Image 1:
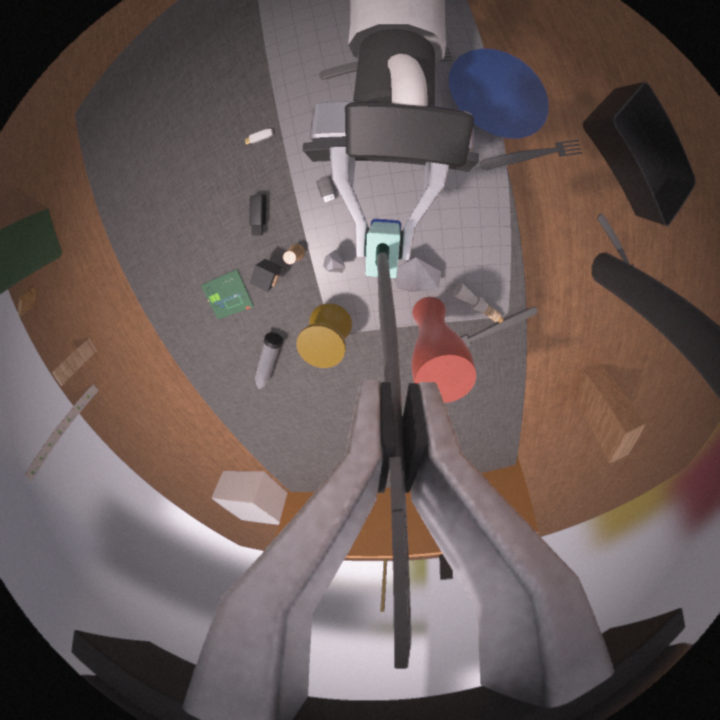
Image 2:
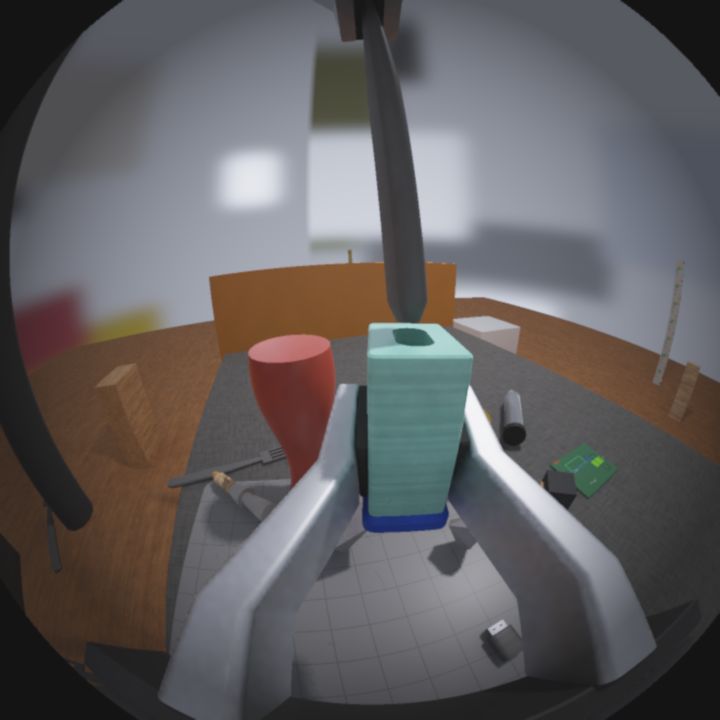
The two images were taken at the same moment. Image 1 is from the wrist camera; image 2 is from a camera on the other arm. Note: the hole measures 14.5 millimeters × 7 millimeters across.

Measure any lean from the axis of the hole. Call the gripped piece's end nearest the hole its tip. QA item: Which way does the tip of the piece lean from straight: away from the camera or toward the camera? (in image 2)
The tip leans 4° toward the camera.
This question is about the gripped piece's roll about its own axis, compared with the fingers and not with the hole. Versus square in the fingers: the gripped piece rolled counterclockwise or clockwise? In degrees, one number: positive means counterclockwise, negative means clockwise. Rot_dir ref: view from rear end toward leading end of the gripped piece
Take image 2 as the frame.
11
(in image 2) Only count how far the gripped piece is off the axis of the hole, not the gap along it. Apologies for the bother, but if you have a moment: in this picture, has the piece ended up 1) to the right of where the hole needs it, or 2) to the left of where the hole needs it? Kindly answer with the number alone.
2
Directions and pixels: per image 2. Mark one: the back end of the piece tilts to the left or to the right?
left
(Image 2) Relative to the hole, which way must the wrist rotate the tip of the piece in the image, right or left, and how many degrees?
Left, 5 degrees
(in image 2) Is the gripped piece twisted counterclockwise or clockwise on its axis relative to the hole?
Counterclockwise
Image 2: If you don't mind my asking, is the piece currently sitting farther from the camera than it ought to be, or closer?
farther
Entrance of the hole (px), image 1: [382, 255]
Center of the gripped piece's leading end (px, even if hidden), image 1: [383, 261]
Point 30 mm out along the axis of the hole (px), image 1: [378, 276]
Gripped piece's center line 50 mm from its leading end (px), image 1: [387, 316]
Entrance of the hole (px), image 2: [412, 335]
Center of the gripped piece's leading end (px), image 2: [407, 321]
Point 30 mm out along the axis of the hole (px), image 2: [413, 177]
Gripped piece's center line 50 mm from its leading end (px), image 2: [384, 103]
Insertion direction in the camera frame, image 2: [0.00, 0.95, 0.31]
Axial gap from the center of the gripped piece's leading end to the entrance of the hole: 2.4 mm
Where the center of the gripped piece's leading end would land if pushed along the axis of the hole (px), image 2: [407, 333]
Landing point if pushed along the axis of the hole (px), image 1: [383, 260]
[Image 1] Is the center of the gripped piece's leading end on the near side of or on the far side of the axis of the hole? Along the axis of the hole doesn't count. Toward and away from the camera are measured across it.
Far side
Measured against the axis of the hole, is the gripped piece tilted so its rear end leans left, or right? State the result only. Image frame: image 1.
Right
